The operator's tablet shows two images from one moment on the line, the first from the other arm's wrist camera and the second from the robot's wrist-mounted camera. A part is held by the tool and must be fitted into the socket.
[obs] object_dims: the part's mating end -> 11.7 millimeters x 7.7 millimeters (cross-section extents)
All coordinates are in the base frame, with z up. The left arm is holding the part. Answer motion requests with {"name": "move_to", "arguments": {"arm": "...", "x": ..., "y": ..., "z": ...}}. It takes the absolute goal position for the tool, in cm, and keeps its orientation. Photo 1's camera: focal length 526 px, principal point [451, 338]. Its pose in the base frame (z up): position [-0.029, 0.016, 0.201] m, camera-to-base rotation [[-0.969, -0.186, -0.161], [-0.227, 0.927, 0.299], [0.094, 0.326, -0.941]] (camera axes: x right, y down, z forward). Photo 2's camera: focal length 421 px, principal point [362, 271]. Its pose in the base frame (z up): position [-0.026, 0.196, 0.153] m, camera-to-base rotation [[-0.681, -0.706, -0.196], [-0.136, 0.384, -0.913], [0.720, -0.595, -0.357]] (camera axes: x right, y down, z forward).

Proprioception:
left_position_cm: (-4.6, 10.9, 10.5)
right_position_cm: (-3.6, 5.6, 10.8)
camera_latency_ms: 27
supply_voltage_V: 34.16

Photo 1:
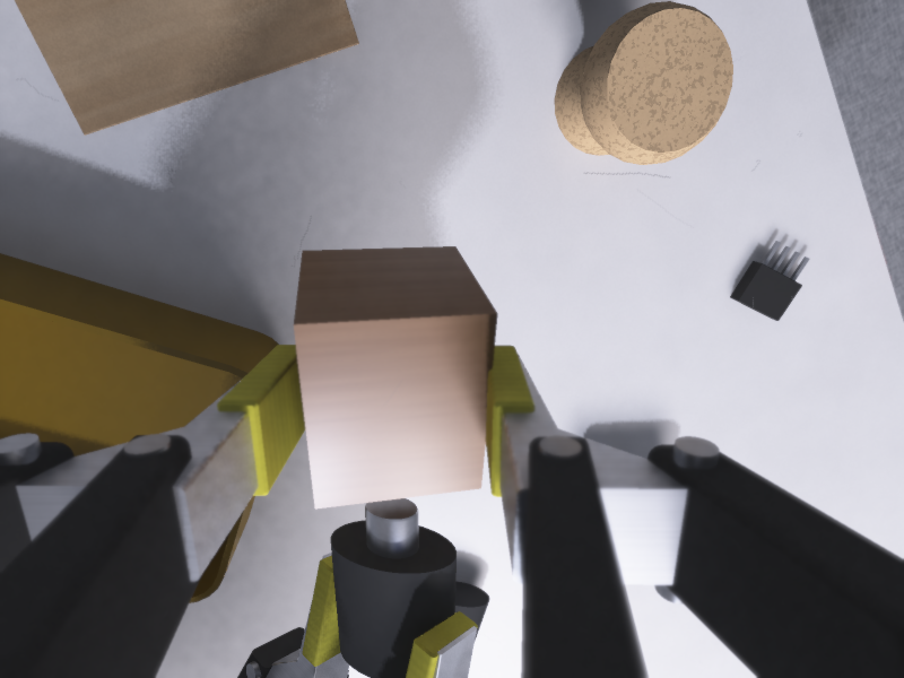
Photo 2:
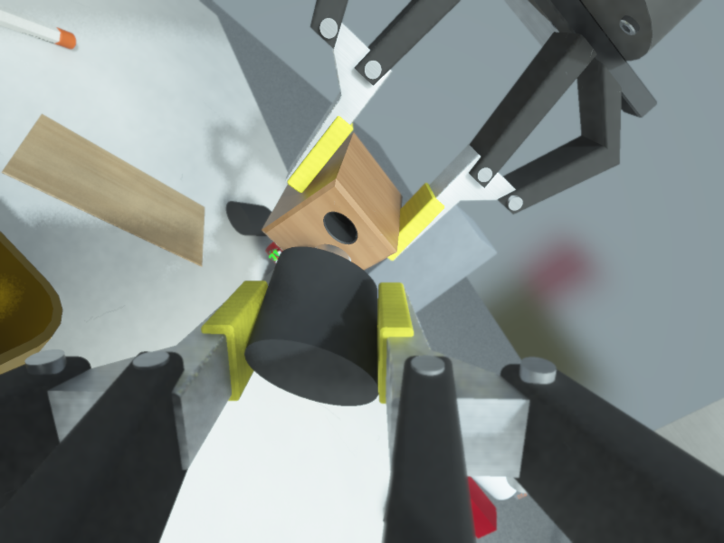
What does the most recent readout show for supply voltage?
34.16 V

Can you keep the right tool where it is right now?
{"name": "move_to", "arguments": {"arm": "right", "x": -3.6, "y": 5.6, "z": 10.8}}
